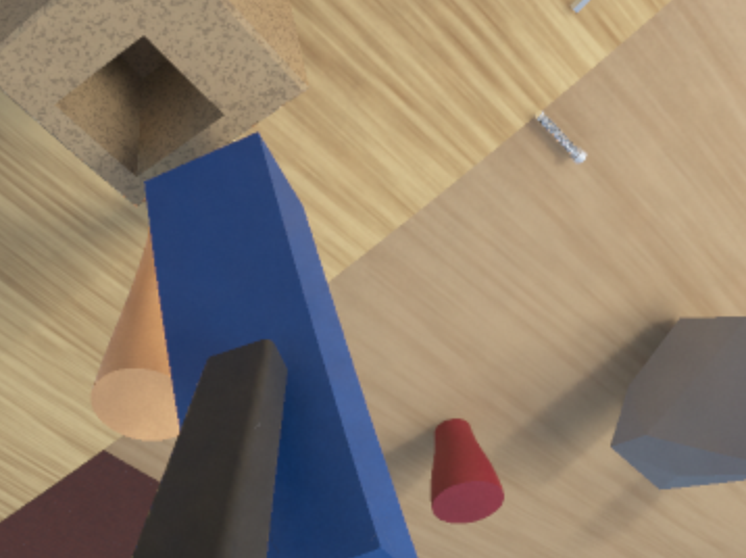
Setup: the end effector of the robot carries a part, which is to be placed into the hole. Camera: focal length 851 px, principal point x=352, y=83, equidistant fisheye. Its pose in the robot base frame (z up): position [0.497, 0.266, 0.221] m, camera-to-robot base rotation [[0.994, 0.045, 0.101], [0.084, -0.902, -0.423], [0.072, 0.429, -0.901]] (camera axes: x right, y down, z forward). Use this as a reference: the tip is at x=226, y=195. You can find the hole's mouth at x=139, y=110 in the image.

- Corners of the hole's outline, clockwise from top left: x=54, y=104, x=143, y=34, x=224, y=115, x=136, y=177
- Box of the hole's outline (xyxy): [54, 34, 224, 177]
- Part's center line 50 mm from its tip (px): x=277, y=412
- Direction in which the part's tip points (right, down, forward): [-0.26, -0.61, 0.75]
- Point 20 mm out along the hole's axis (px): x=135, y=172
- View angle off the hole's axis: 34 deg
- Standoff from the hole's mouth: 11.9 mm
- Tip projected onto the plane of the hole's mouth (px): x=223, y=158

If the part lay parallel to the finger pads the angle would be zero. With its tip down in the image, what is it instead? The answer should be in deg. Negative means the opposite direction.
-30

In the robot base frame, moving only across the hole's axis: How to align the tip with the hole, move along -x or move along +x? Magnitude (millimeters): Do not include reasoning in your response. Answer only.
-x, 16.9 mm

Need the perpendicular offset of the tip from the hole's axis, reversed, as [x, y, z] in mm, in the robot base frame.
[-16.9, 12.2, 3.3]

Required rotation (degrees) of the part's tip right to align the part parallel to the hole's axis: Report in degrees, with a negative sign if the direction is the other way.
+6

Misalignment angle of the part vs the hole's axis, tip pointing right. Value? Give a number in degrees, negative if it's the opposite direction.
-6

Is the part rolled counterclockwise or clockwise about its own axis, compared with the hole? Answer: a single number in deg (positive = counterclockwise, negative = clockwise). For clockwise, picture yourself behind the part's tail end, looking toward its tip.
-14

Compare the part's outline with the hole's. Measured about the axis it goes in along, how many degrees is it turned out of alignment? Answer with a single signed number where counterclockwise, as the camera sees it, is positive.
-14 degrees

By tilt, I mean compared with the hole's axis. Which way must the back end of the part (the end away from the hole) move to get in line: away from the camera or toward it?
Toward it

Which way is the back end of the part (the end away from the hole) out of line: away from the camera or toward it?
Away from the camera

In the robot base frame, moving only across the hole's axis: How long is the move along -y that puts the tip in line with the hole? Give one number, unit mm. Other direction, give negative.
-12.2

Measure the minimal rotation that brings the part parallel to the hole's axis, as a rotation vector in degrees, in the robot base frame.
[-5, -6, 0]

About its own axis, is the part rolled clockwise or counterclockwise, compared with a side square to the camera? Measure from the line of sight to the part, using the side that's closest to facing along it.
Counterclockwise

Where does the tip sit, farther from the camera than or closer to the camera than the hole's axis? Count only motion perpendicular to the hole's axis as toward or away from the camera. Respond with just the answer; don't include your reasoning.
Farther

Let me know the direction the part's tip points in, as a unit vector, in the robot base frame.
[-0.21, 0.21, -0.96]
